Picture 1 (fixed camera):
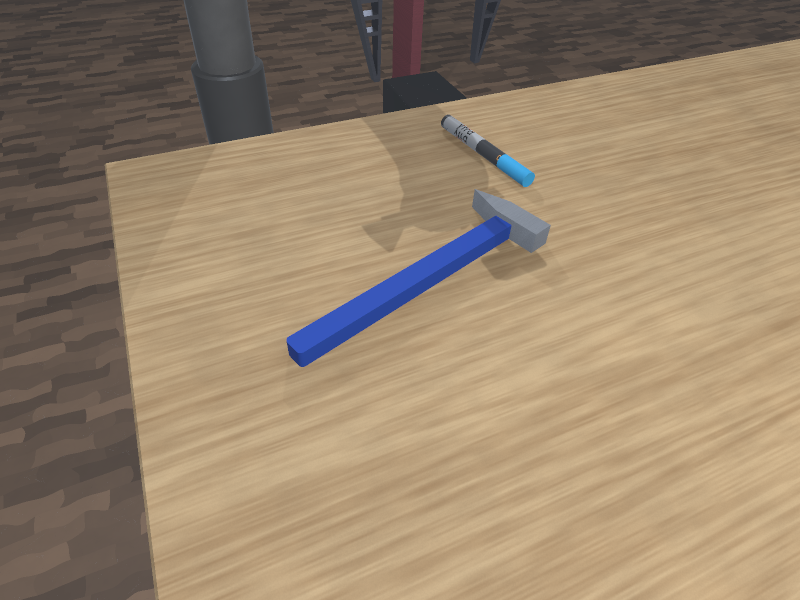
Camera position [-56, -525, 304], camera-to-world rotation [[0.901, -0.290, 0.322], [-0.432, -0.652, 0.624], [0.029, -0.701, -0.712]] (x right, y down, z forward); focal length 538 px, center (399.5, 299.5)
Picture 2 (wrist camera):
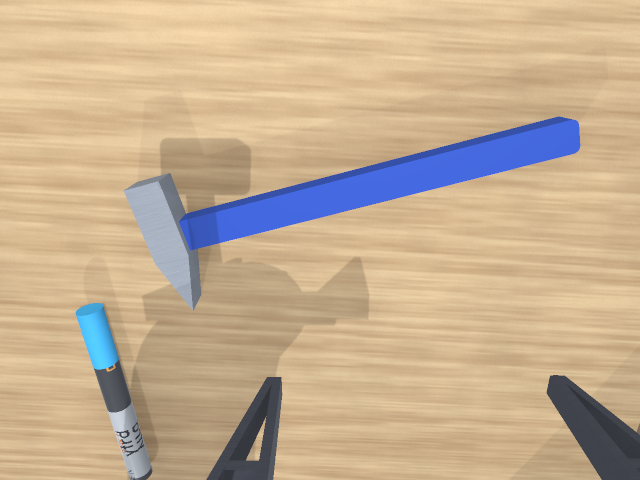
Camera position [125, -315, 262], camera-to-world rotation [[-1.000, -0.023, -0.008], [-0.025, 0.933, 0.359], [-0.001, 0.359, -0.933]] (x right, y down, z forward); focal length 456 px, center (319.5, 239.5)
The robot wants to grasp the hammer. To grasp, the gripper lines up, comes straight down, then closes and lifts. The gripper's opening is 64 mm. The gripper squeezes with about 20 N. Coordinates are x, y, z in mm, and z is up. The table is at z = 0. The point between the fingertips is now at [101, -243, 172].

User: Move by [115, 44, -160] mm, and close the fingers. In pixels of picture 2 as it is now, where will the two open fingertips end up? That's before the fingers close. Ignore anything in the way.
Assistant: [111, 266] and [218, 265]

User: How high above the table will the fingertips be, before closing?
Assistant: 12 mm

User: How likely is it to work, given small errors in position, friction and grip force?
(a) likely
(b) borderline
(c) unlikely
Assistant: a

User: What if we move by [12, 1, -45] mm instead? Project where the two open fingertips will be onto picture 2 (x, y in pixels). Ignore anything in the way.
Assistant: [257, 298] and [449, 297]
